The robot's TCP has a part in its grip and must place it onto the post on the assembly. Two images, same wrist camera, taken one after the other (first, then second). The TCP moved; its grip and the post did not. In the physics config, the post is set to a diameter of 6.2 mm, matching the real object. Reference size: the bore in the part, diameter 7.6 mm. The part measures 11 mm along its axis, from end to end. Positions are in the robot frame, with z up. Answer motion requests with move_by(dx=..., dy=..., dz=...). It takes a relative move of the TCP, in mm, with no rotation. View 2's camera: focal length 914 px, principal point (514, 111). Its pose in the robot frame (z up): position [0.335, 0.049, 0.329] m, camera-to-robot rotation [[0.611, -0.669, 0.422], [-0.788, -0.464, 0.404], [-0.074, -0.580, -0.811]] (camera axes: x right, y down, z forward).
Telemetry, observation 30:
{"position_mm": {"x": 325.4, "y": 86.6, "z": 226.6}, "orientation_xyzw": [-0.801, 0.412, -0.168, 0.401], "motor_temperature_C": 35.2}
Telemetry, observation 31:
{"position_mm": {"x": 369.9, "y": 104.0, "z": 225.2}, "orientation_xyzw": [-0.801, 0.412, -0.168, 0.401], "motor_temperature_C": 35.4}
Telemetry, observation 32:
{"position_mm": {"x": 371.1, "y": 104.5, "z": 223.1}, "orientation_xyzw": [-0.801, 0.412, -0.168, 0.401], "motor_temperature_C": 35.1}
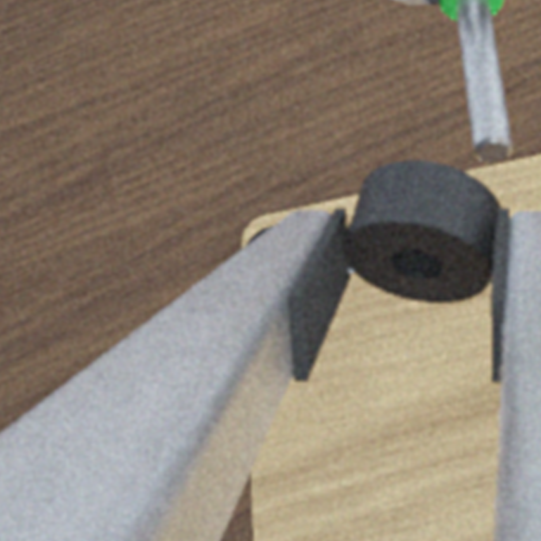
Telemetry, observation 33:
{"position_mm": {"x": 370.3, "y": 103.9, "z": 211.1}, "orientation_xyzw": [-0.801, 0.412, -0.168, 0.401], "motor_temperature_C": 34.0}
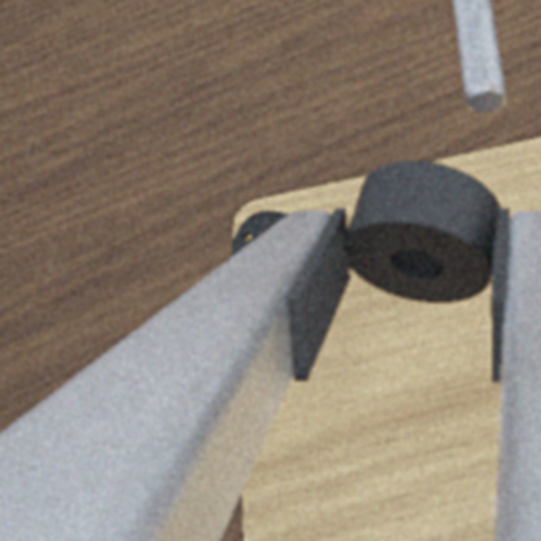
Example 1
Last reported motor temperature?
34.0 C
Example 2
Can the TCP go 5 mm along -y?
move_by(dx=0.0, dy=-5.0, dz=0.0)
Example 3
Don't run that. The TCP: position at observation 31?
{"x": 369.9, "y": 104.0, "z": 225.2}
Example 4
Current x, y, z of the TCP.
{"x": 370.3, "y": 103.9, "z": 211.1}
